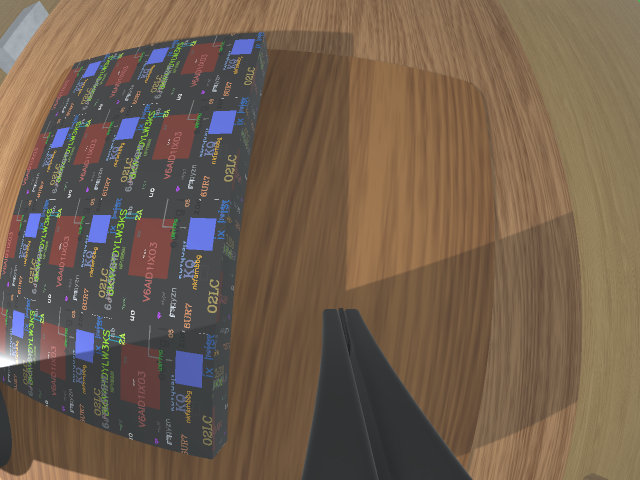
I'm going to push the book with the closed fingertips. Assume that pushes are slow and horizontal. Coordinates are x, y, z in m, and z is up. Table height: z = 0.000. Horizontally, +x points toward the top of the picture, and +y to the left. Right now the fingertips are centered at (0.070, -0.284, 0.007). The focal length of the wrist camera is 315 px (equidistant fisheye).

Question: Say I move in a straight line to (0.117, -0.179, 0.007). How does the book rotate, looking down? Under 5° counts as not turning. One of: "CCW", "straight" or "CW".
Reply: straight
